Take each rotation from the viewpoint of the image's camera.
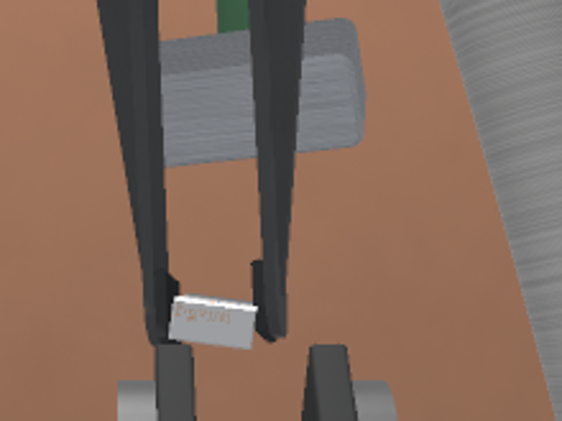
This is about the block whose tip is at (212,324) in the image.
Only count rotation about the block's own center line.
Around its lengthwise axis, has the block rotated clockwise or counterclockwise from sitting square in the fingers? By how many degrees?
13 degrees clockwise
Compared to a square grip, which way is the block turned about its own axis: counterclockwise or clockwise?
Clockwise
